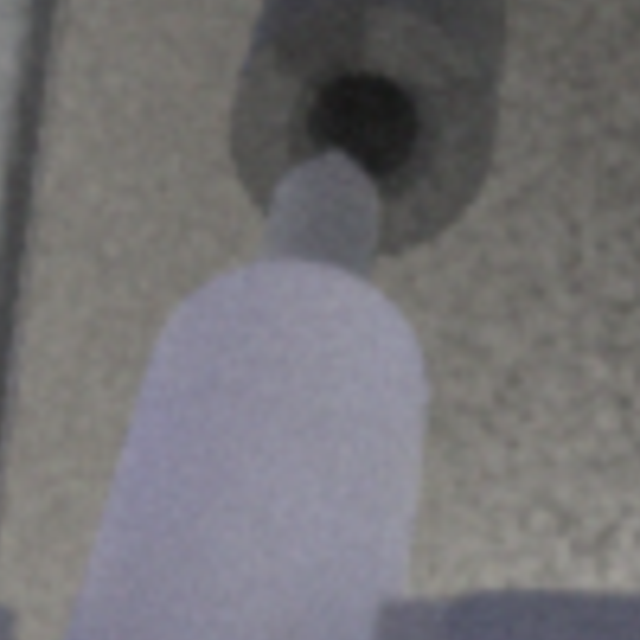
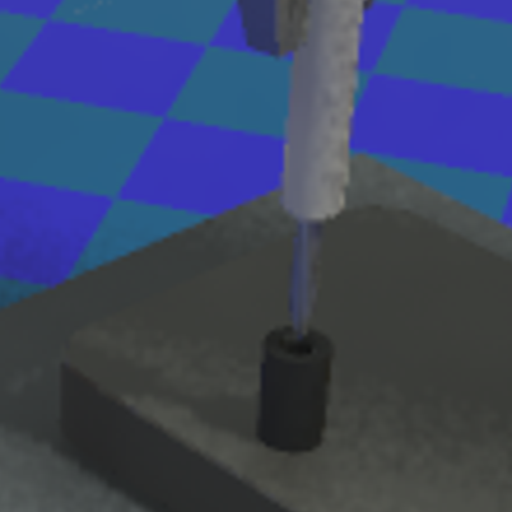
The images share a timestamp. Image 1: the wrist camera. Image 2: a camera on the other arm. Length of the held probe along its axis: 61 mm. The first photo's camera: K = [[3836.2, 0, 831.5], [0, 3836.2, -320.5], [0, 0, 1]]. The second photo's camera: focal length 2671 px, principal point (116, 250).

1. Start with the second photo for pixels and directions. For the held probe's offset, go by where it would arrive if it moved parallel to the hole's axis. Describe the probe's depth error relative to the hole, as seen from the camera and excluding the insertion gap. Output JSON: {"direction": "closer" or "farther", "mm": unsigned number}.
{"direction": "closer", "mm": 1.0}
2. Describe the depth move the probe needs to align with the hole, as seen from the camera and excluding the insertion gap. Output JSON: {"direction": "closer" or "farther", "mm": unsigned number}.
{"direction": "farther", "mm": 1.0}
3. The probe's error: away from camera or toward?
Toward the camera.
